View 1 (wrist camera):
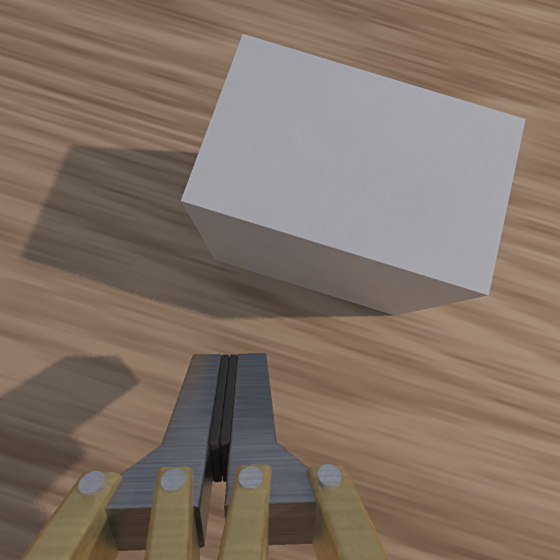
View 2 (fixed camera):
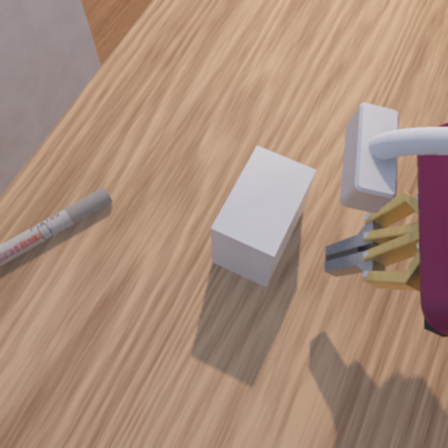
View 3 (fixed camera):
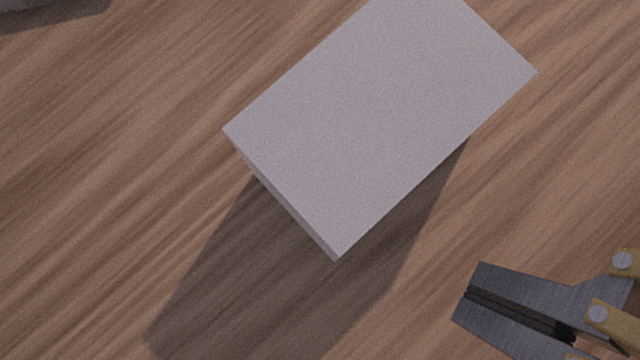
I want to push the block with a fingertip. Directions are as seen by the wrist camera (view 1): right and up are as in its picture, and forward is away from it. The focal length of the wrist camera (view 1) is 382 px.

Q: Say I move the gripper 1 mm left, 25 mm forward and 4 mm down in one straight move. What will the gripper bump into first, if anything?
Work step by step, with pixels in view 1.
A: Path of the gripper's tip: (230, 372) to (236, 367)
Height above the table: 50 mm to 24 mm
Nothing is in the way.
Answer: Nothing

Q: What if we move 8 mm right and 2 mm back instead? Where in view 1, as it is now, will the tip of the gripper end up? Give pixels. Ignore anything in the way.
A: (258, 373)
